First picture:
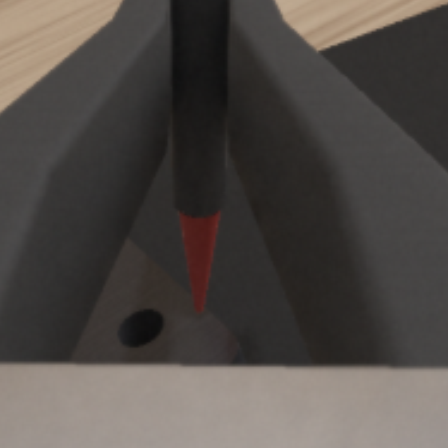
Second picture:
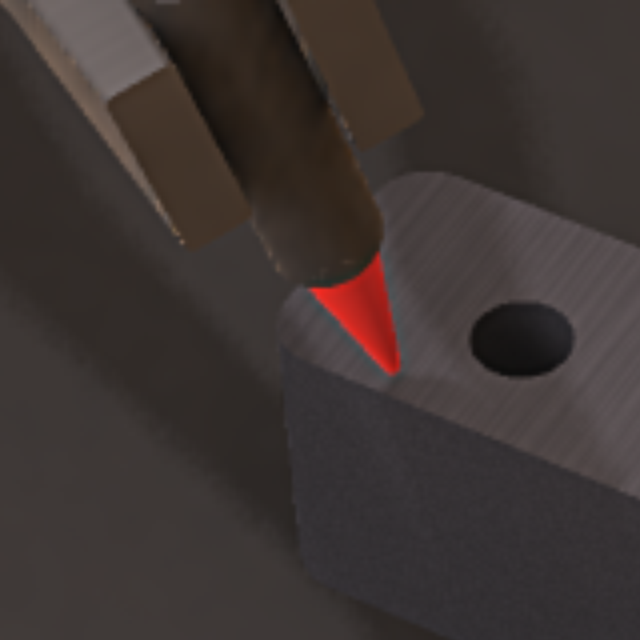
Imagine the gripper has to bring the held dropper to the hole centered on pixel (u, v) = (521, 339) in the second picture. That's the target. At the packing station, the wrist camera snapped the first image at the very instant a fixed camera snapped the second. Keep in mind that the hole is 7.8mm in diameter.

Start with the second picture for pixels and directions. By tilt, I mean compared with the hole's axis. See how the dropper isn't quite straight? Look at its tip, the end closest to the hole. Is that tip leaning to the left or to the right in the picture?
Right

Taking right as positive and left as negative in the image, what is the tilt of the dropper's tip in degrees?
11°

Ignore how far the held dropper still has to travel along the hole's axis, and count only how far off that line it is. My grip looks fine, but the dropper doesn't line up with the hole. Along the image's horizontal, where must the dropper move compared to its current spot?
To the right of it.

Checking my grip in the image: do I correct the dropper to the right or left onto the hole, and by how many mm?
Right, 9.5 mm

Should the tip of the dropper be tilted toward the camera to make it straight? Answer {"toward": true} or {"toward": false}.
{"toward": true}

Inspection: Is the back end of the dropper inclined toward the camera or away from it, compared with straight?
The back end is inclined 15° toward the camera.

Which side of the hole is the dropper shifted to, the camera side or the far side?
The camera side, 3.4 mm.

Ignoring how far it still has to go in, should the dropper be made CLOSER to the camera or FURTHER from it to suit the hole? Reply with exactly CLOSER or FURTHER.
FURTHER

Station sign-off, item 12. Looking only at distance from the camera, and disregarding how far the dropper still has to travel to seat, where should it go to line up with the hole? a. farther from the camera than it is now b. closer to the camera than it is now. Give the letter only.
a
